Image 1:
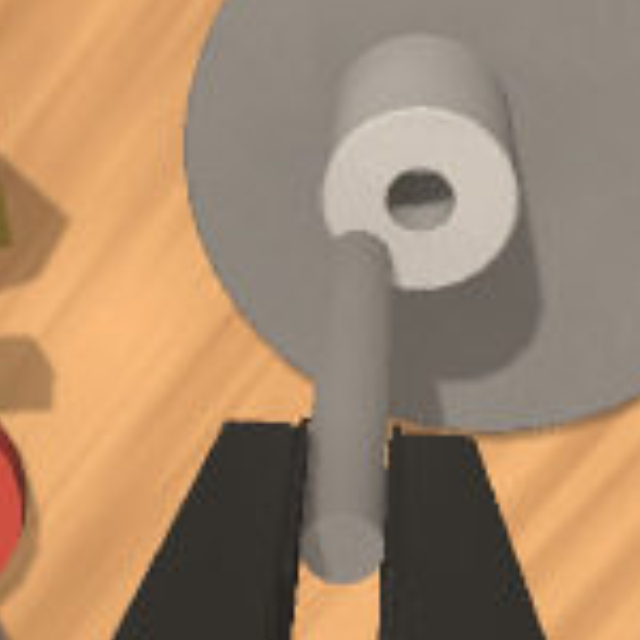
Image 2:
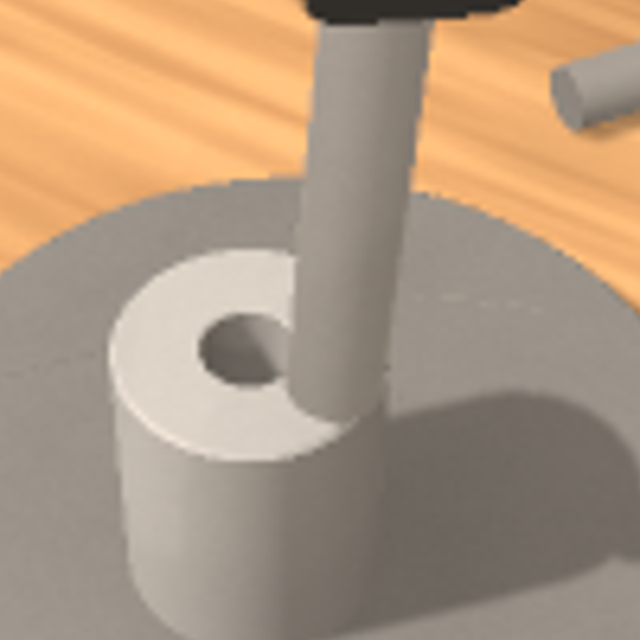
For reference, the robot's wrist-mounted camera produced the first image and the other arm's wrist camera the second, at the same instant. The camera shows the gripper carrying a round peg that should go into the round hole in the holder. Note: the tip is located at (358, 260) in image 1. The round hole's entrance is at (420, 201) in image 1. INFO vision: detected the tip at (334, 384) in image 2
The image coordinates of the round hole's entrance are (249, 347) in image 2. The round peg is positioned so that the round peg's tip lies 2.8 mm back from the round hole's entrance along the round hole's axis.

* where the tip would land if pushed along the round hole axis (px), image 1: (359, 249)
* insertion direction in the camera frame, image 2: [-0.07, 0.80, 0.59]
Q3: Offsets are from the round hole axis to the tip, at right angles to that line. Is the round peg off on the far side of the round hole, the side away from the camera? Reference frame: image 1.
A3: Yes
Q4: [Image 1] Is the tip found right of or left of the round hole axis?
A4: left
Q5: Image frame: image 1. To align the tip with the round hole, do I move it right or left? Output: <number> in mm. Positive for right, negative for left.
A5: 6.2
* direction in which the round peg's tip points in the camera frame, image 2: [-0.13, 0.80, 0.58]
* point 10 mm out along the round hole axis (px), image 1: (420, 238)
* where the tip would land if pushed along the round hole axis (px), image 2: (333, 409)
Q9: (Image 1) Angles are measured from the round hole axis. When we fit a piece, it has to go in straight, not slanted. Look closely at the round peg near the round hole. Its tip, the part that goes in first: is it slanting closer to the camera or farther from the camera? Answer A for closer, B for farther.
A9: A
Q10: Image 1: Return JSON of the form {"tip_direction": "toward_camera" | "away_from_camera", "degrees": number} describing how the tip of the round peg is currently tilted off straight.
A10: {"tip_direction": "toward_camera", "degrees": 3}
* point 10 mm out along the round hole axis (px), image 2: (247, 255)
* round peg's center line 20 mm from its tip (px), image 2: (357, 185)
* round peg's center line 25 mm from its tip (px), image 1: (351, 377)
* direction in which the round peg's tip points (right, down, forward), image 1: [0.04, -0.42, 0.91]
